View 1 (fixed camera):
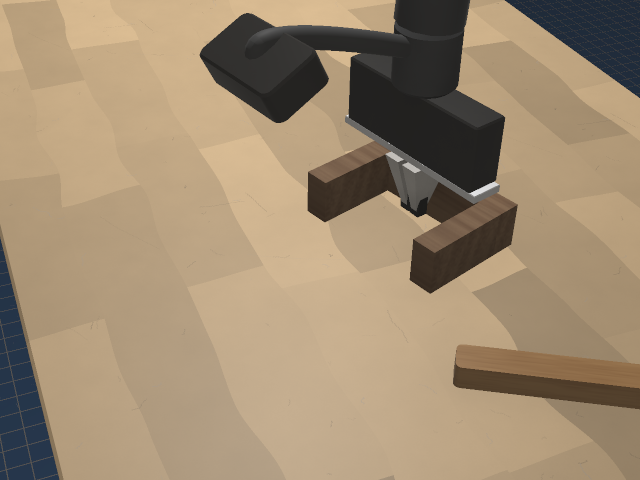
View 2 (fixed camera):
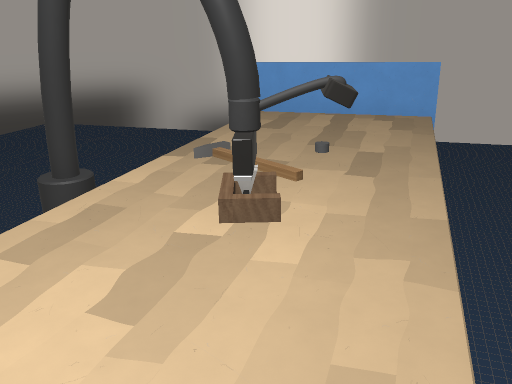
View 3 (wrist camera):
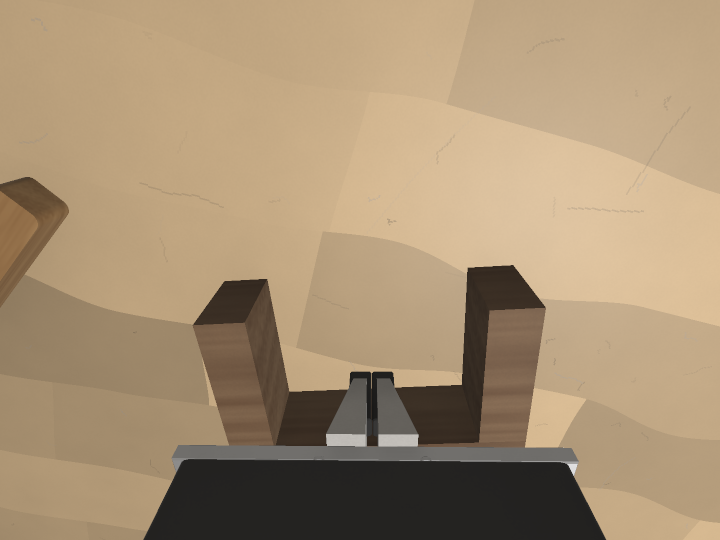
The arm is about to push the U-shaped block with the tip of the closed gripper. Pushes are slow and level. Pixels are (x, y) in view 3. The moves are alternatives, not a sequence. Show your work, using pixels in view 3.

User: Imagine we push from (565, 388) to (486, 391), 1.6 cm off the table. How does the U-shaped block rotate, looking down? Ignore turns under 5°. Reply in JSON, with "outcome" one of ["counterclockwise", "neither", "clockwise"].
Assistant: Center of mass: (373, 395)
Looking along the push, its line passes 0.1 cm left of the center of mass.
That leaves almost no lever to turn it.
Answer: {"outcome": "neither"}

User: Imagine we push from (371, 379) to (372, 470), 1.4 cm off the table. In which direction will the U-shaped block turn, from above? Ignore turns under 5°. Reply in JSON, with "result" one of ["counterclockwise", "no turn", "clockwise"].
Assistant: Center of mass: (373, 395)
Looking along the push, its line passes 0.1 cm right of the center of mass.
That leaves almost no lever to turn it.
Answer: {"result": "no turn"}

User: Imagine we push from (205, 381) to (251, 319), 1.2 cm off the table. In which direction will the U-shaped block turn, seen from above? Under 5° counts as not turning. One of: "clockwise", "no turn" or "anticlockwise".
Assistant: Center of mass: (373, 395)
Looking along the push, its line passes 6.3 cm left of the center of mass.
Pushing on the left turns it clockwise.
Answer: clockwise
